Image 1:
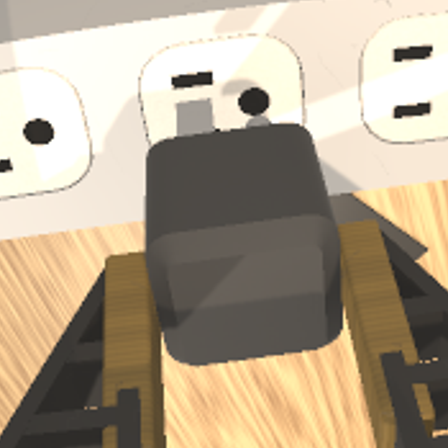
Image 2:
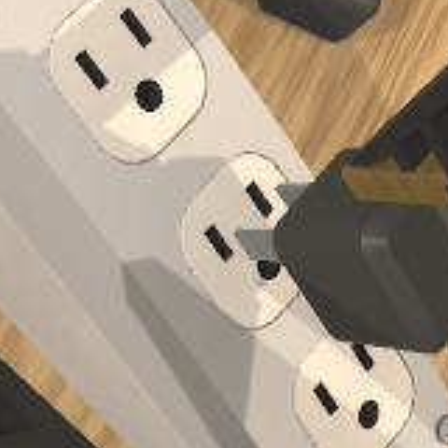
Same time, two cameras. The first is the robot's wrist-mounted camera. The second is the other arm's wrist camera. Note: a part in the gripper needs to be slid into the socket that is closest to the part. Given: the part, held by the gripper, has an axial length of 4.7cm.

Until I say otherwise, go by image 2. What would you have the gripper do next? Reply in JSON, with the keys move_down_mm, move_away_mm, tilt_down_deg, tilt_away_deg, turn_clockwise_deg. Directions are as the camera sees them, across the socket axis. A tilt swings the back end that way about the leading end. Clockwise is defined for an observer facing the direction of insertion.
{"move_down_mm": 0.0, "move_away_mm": 0.0, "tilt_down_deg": 0, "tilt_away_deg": 0, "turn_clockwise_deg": 0}
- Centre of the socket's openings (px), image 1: (223, 105)
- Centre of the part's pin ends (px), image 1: (226, 129)
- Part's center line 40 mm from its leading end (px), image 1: (246, 276)
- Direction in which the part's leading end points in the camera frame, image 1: [-0.12, -0.61, 0.78]
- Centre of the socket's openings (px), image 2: (253, 241)
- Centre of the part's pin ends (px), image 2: (278, 242)
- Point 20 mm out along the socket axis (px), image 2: (316, 243)
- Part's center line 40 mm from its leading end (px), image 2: (421, 247)
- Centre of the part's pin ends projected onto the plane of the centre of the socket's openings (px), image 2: (253, 241)
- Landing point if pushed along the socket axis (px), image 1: (223, 105)
